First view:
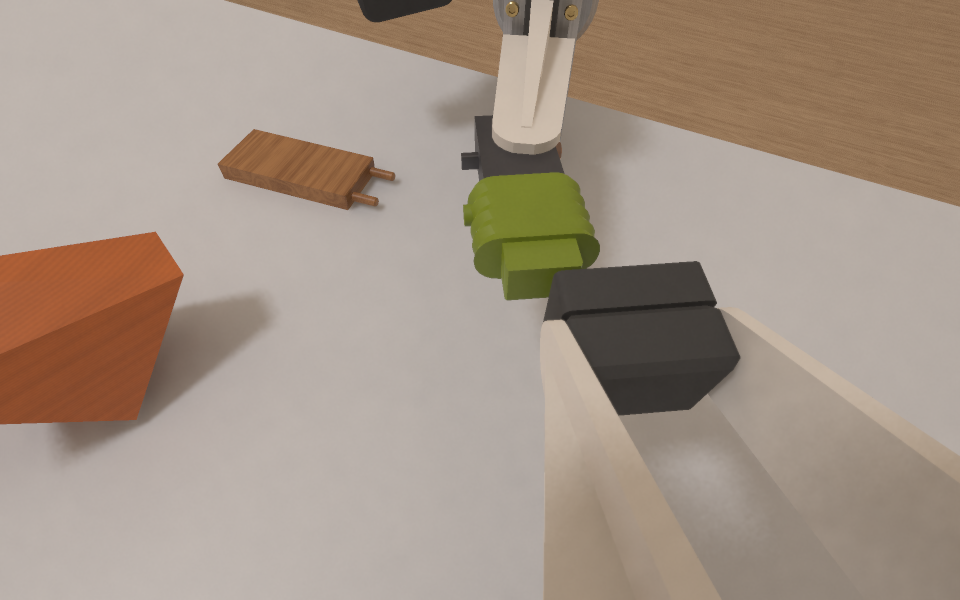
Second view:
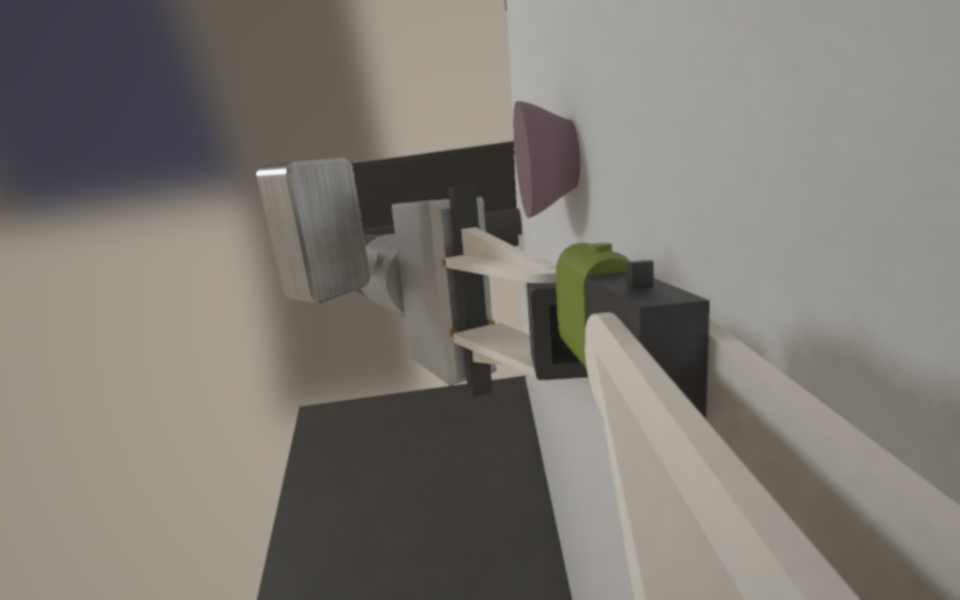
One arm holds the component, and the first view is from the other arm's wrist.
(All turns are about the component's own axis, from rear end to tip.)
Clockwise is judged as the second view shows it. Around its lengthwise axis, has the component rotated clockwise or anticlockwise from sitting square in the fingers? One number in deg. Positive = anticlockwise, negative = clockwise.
-1

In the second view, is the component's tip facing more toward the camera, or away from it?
away
